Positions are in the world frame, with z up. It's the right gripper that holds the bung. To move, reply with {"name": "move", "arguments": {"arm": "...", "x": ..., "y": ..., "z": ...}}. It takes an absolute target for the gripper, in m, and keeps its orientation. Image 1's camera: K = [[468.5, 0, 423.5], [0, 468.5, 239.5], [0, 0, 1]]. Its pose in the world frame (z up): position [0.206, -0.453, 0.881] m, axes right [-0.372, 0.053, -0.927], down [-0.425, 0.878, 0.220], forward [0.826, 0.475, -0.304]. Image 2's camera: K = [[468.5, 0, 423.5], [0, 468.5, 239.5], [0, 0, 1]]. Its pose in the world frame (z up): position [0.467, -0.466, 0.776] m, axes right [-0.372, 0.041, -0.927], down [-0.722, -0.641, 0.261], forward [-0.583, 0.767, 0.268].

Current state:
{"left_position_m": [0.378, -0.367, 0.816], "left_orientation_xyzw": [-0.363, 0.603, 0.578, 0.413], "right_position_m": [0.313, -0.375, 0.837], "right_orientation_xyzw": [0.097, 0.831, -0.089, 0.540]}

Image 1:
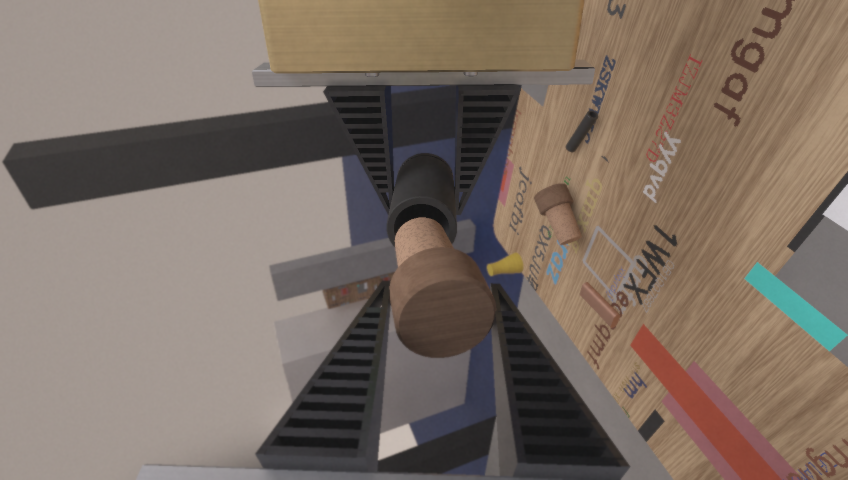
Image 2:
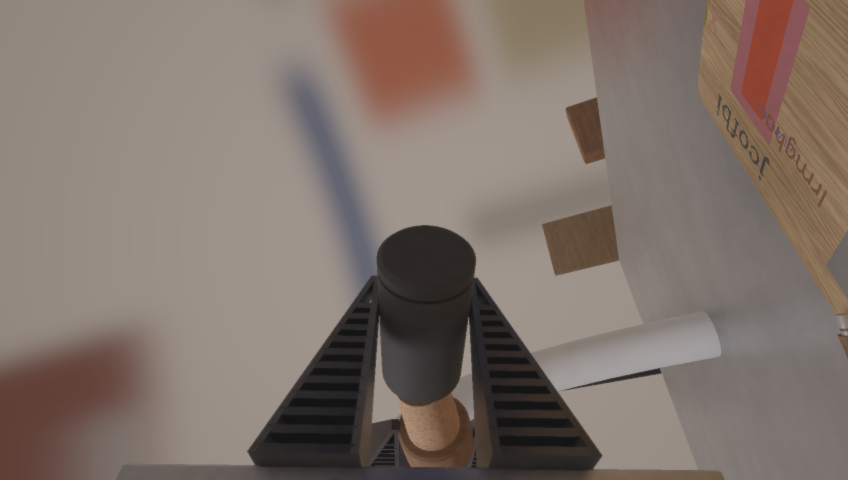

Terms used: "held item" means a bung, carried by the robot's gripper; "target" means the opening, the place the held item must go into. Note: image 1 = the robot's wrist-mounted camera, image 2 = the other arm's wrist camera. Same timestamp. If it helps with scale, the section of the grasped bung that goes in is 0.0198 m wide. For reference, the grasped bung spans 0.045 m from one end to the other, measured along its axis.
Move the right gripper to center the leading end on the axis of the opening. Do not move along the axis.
{"name": "move", "arguments": {"arm": "right", "x": 0.313, "y": -0.375, "z": 0.837}}
